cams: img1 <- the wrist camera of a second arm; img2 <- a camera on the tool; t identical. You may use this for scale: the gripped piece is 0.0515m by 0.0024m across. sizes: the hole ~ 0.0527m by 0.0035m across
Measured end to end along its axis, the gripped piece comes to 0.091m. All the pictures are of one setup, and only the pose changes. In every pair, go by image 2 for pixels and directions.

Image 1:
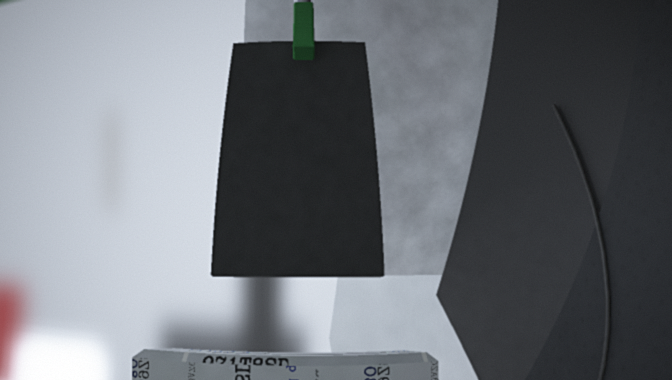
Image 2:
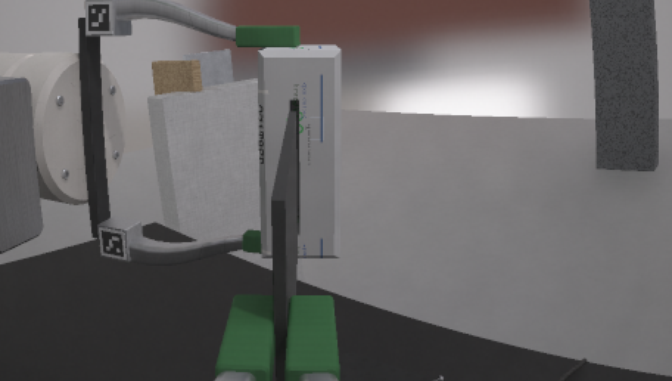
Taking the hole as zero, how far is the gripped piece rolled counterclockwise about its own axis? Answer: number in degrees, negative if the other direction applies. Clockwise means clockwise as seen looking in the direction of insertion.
0
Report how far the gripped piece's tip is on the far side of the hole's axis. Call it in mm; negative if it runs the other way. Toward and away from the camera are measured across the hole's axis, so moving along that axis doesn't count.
0.0
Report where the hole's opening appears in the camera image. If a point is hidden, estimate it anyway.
[294, 169]

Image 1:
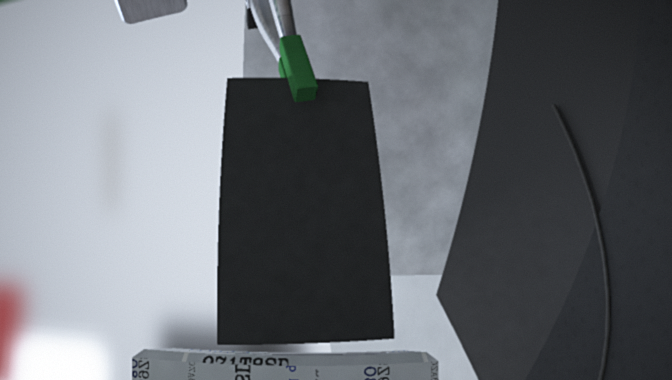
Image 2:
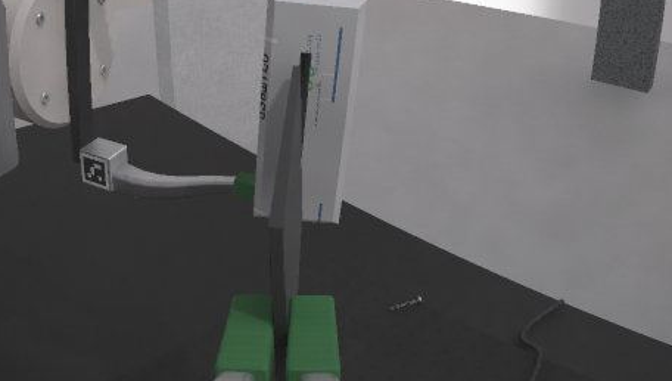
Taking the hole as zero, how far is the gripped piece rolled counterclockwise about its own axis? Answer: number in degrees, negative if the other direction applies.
6
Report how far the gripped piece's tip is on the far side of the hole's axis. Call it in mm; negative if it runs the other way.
3.0
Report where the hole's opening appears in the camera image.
[299, 129]

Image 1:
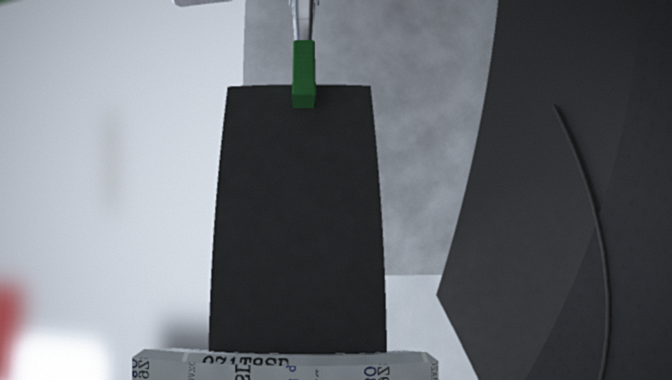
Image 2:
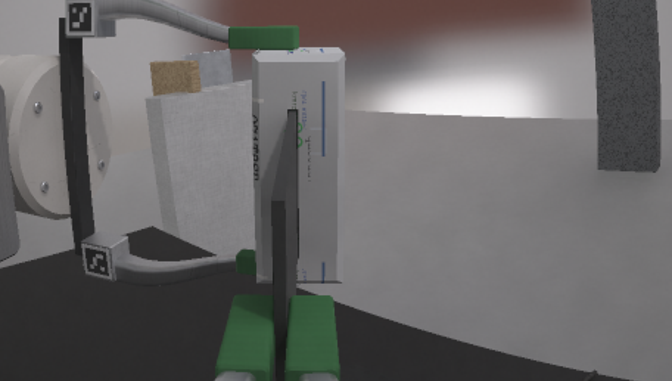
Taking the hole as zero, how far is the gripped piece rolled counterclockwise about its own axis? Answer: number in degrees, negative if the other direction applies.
0
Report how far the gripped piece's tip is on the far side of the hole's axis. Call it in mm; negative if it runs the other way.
0.1
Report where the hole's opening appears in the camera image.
[293, 187]
